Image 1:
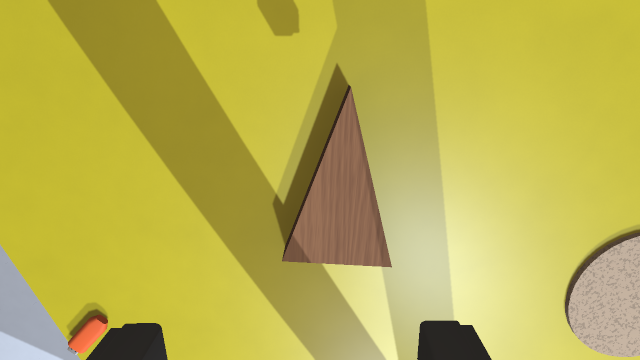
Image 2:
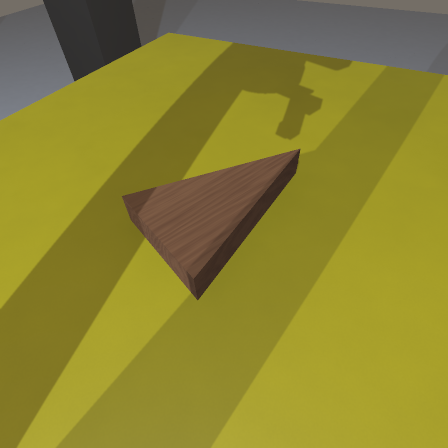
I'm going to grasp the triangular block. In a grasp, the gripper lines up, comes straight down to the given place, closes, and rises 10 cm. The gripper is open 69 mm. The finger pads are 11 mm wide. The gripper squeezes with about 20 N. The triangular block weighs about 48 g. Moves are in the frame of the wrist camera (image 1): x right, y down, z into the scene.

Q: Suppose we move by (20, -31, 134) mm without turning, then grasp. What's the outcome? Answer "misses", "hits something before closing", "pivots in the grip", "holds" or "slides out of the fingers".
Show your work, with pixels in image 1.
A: Open fingertips: (285, 202) and (393, 200)
Their height above the table: 9 mm
Way in: clear.
The fingers overlap it by 12 mm from their tips.
Width at the pads: 49 mm
Once gripped, the pads press on it about 20° from head-on.
Weight: about 48 g
Center of mass: (340, 205), 2 mm horizontally from the middle of where it's gripped
The pads can hold that.
Answer: holds
